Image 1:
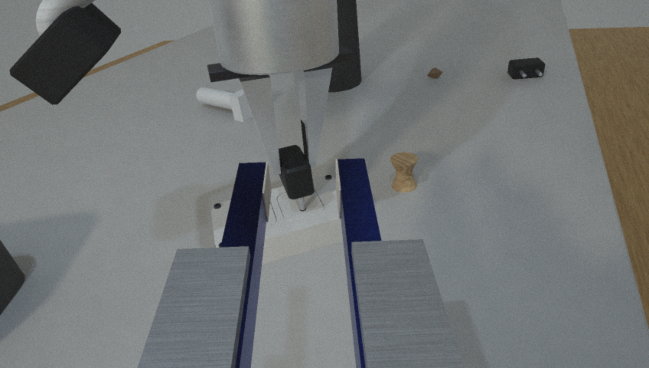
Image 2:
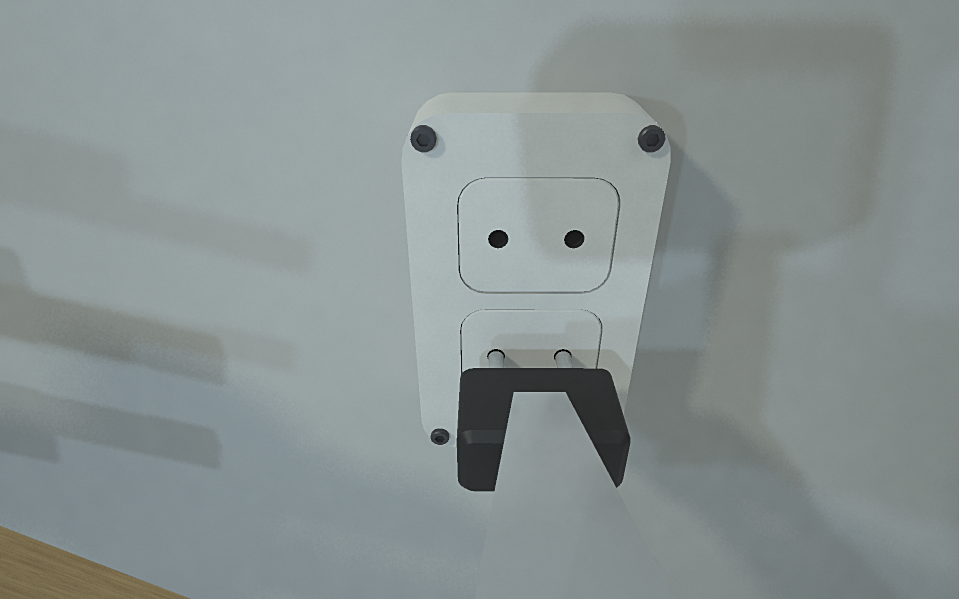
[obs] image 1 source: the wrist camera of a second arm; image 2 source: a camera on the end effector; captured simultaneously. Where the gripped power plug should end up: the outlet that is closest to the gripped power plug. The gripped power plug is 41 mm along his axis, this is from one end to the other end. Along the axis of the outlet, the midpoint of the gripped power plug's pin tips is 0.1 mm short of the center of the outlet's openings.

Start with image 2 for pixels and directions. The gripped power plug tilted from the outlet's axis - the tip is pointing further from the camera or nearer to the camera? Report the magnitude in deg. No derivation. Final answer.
0.0 degrees
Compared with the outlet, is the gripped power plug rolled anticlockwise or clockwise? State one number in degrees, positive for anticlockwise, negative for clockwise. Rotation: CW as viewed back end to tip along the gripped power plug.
0.0
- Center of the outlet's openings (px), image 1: [299, 202]
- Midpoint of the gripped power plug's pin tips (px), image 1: [299, 202]
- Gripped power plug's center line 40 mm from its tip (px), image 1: [291, 157]
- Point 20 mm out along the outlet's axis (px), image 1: [295, 180]
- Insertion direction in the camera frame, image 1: [0.12, 0.84, 0.53]
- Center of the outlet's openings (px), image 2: [529, 356]
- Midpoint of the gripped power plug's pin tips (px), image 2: [529, 356]
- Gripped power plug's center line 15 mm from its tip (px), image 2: [533, 391]
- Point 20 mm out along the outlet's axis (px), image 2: [535, 404]
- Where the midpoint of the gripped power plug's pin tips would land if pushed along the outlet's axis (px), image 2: [529, 356]
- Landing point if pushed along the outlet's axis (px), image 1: [299, 202]
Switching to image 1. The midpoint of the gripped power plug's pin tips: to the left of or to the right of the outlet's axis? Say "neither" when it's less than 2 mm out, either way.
neither
